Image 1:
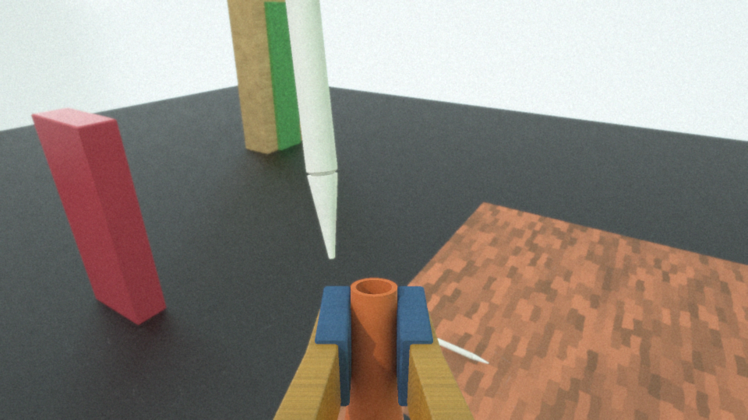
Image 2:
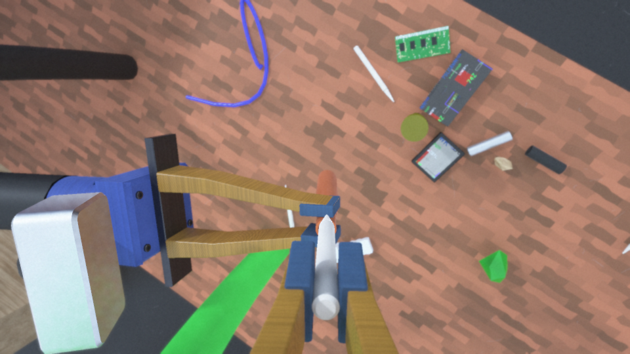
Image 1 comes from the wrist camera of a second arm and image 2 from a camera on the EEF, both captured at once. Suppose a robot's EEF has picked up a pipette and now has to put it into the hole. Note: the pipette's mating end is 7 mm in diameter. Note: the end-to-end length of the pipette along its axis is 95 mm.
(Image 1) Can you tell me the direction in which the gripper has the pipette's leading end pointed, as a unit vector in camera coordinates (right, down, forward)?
[0.09, 0.97, 0.21]

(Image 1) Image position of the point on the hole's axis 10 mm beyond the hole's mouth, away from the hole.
(374, 247)

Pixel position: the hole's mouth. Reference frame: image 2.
(326, 229)

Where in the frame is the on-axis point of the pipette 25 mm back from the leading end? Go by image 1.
(320, 154)

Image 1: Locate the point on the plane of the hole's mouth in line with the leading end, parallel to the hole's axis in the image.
(332, 285)

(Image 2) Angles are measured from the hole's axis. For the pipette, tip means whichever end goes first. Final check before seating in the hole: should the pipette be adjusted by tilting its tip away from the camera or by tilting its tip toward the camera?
It should be adjusted by tilting its tip 5.0° toward the camera.

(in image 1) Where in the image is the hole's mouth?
(374, 286)

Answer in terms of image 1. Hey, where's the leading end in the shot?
(331, 257)

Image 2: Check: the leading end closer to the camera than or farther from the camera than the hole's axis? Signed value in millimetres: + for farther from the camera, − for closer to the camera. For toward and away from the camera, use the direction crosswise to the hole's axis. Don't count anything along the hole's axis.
-10.2

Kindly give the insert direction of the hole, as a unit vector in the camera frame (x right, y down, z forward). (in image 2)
[0.04, -0.23, 0.97]

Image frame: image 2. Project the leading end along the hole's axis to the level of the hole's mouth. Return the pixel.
(326, 211)

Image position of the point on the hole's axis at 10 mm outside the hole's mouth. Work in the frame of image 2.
(325, 236)

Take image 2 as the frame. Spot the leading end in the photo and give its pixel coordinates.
(326, 215)
